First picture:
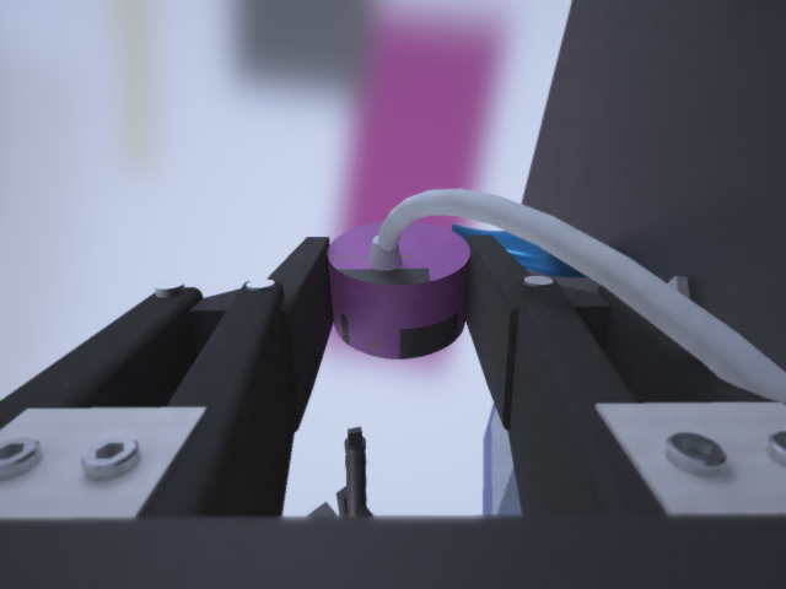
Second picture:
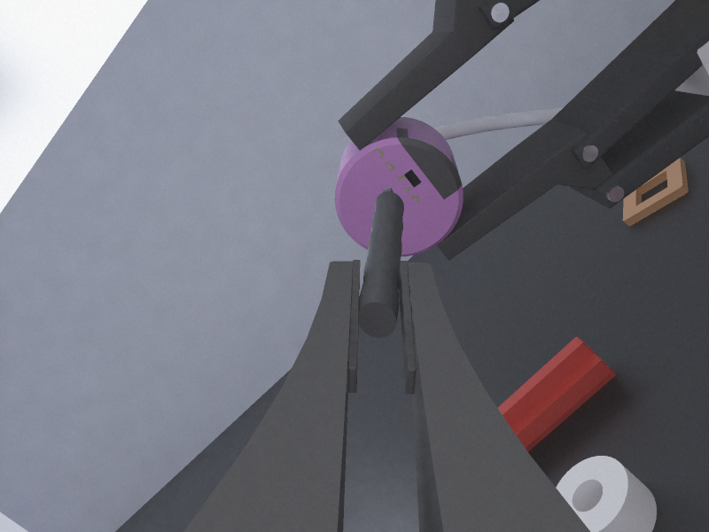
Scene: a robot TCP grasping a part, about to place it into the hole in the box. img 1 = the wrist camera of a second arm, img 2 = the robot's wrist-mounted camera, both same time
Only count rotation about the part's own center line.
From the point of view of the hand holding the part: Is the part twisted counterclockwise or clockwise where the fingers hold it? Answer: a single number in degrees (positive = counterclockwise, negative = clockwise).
23
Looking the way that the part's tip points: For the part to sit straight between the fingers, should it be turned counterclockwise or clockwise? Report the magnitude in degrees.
23 degrees clockwise
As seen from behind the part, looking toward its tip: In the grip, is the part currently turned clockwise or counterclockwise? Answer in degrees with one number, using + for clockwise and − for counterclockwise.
-23
